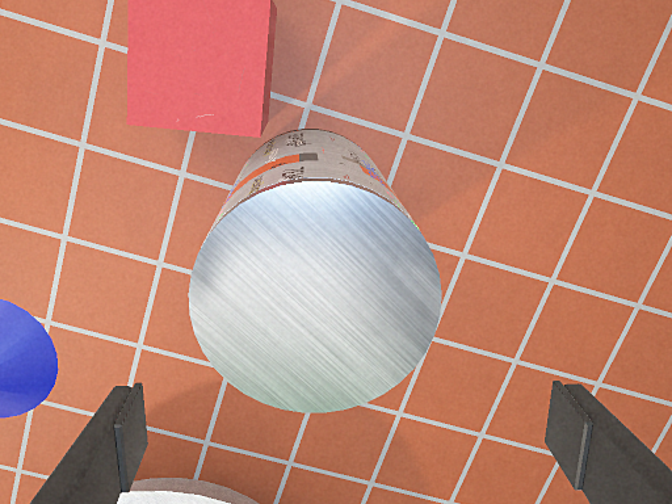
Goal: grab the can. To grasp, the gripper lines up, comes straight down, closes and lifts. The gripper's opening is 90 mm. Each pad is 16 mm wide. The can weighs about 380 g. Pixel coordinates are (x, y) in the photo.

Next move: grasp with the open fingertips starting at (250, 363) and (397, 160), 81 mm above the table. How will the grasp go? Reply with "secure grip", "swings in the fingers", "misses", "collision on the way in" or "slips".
secure grip
